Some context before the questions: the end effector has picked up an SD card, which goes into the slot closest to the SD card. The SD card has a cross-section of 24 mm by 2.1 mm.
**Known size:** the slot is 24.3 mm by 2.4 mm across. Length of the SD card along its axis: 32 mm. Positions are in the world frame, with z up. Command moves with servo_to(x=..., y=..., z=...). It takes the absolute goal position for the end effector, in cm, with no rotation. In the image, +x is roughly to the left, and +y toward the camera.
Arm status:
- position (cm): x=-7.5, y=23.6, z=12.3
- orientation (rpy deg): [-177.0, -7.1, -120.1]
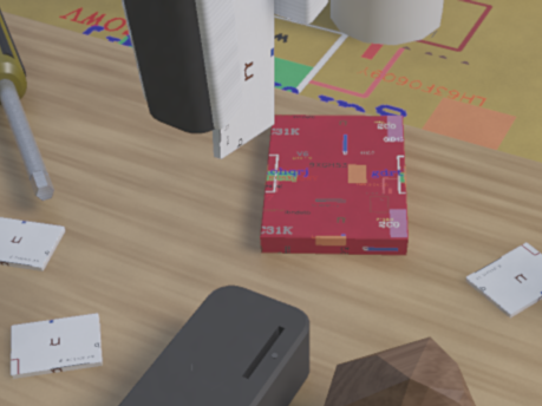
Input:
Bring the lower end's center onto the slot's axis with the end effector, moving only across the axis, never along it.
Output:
servo_to(x=-7.6, y=23.4, z=12.3)
